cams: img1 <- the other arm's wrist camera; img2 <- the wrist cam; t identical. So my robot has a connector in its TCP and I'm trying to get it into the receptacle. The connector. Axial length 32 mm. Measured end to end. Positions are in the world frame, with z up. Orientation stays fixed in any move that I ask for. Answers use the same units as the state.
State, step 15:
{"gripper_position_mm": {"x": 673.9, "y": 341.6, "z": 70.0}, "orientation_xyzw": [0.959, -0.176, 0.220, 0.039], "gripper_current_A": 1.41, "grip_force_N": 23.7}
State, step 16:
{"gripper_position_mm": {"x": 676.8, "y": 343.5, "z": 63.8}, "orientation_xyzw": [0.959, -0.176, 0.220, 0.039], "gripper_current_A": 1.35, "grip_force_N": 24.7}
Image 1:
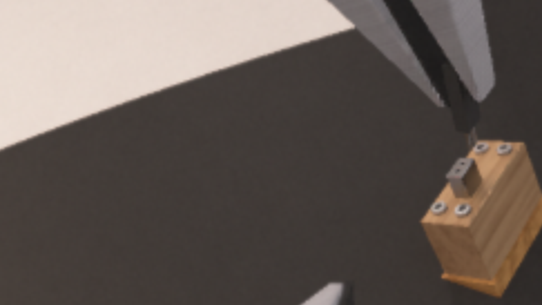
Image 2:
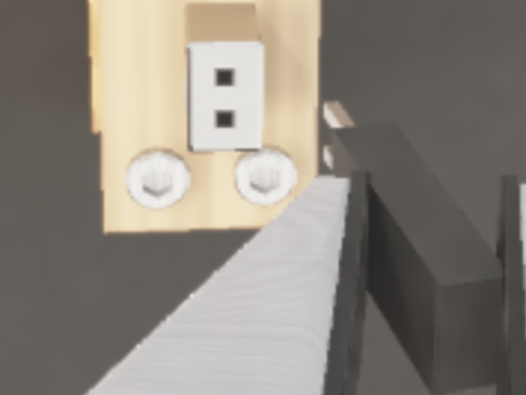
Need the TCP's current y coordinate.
343.5 mm
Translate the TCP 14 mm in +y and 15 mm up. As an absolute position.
{"x": 676.8, "y": 357.5, "z": 78.8}
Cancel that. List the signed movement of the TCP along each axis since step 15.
{"x": 2.9, "y": 1.9, "z": -6.2}
